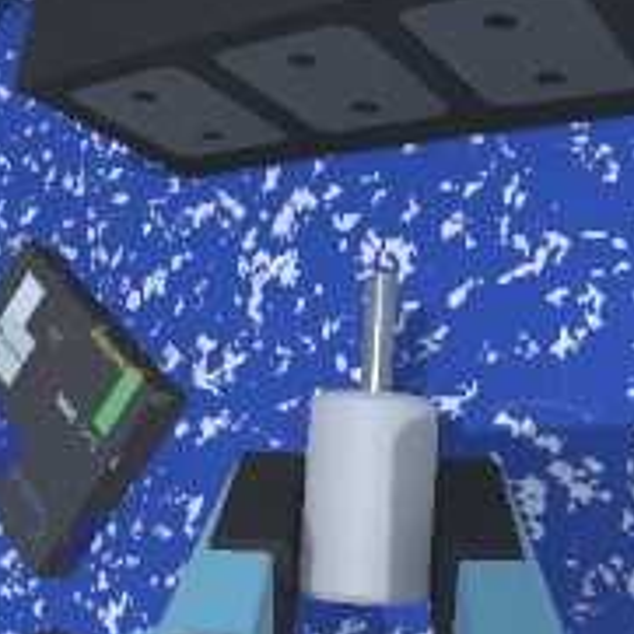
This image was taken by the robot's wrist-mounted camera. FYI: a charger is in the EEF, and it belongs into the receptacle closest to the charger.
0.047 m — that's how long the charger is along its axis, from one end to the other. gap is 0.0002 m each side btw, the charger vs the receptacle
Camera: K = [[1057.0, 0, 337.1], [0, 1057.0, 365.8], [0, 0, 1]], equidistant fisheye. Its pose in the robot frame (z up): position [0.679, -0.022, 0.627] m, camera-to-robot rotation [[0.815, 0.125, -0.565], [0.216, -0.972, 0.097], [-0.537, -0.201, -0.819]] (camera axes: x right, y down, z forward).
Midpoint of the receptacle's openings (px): (335, 85)
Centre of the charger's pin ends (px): (381, 286)
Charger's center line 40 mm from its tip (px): (365, 546)
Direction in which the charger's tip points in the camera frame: [0.06, -0.99, 0.13]
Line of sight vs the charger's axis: 78°
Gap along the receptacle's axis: 32.9 mm
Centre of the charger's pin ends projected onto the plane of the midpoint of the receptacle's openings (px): (398, 94)
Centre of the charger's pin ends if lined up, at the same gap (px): (315, 278)
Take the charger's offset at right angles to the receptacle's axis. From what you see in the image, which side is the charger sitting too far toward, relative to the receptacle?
The right
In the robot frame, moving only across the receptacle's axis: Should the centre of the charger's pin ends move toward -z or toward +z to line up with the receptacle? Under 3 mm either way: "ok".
+z
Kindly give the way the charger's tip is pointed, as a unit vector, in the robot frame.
[-0.15, 0.99, 0.05]
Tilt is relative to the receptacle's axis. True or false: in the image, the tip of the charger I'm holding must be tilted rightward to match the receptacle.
True
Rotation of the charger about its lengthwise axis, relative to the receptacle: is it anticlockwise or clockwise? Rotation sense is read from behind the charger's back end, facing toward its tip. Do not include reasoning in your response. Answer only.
Clockwise
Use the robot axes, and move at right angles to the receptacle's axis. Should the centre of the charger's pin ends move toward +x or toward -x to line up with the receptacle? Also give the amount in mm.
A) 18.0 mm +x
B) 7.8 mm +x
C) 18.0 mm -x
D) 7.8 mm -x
D
